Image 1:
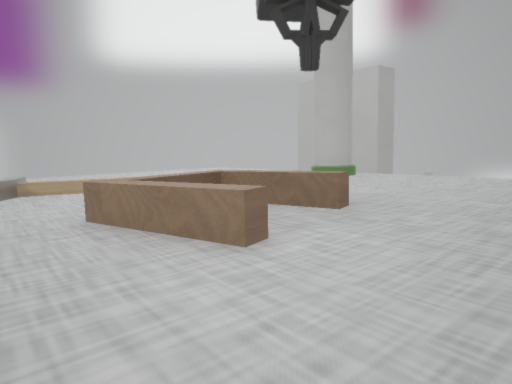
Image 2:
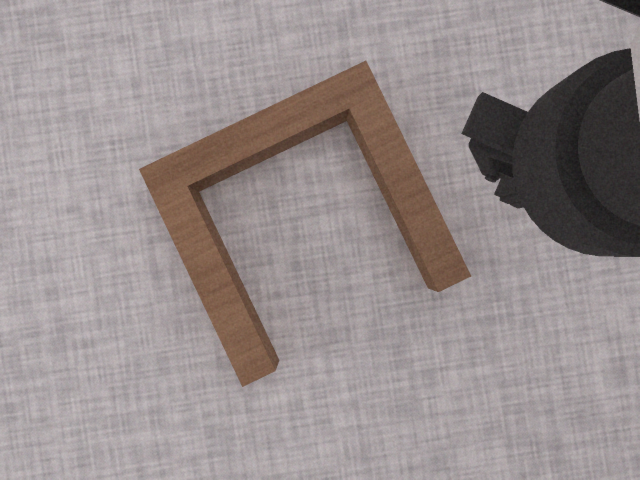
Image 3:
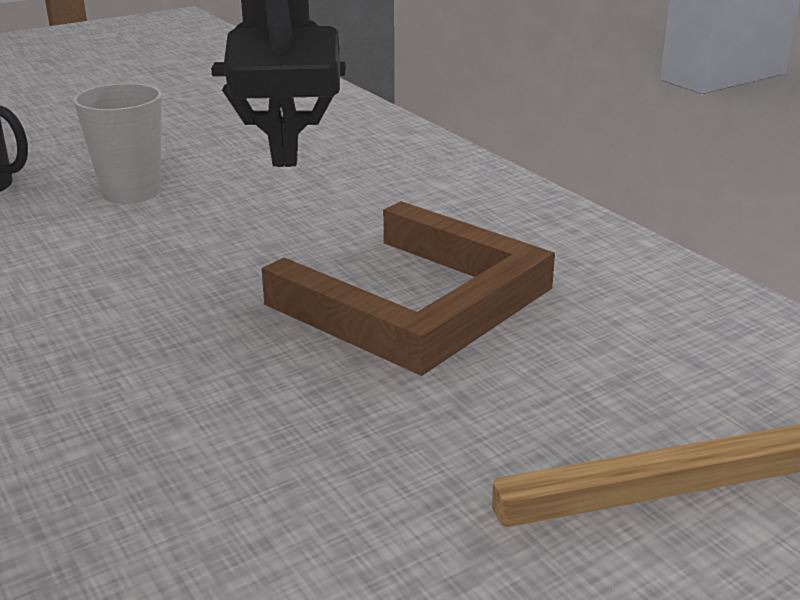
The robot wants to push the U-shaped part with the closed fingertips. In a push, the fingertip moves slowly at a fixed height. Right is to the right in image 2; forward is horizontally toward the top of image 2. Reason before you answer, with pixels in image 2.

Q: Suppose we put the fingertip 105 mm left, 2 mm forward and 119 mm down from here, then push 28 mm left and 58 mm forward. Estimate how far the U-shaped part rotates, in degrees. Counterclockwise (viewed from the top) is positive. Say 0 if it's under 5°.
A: Center of mass: (293, 200)
Path: (297, 209) to (257, 126)
Looking along the push, its line passes 1 mm left of the center of mass.
That leaves almost no lever to turn it.
Answer: 0
